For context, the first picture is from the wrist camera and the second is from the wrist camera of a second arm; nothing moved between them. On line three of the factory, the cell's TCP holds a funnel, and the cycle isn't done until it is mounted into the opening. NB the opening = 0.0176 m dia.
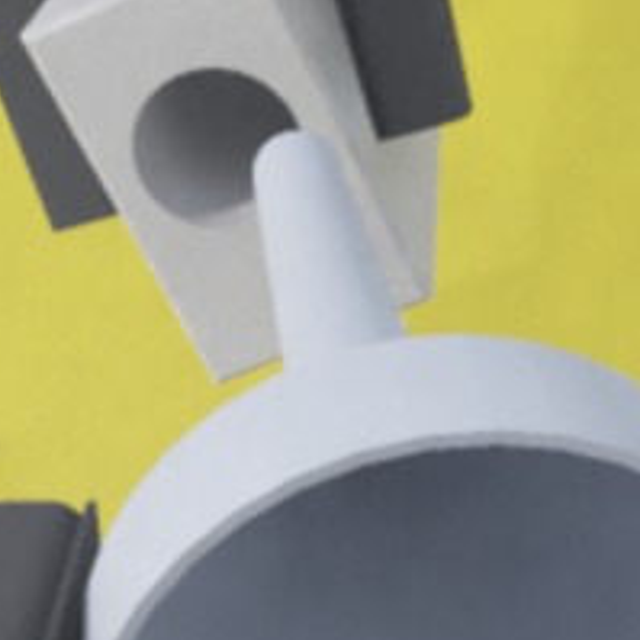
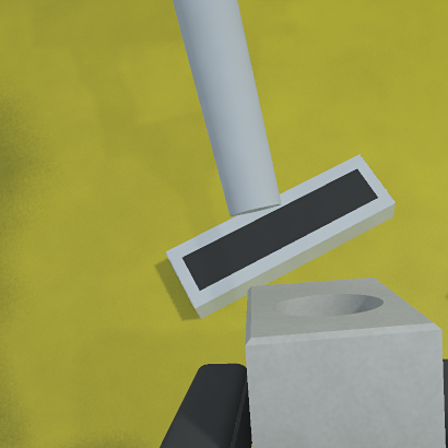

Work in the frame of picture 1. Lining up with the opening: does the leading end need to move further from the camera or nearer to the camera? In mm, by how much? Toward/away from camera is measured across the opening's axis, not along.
6.5 mm further
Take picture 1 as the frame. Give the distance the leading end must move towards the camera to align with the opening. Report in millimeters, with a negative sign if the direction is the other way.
-6.5
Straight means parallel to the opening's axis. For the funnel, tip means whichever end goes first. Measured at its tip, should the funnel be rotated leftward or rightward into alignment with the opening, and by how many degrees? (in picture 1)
Rightward, 11°
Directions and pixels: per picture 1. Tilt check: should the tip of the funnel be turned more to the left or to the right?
right
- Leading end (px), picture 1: [297, 172]
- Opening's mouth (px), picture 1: [217, 149]
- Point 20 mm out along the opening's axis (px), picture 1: [189, 229]
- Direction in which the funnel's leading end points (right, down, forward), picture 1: [-0.14, -0.41, 0.90]
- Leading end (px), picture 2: [255, 210]
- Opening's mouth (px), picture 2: [327, 304]
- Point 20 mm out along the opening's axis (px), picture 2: [320, 176]
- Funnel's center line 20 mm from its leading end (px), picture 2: [224, 81]
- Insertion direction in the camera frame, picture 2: [0.06, 0.99, 0.13]
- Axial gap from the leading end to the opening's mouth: 15.4 mm
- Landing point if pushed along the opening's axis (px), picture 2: [262, 308]
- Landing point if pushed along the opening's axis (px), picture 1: [310, 114]
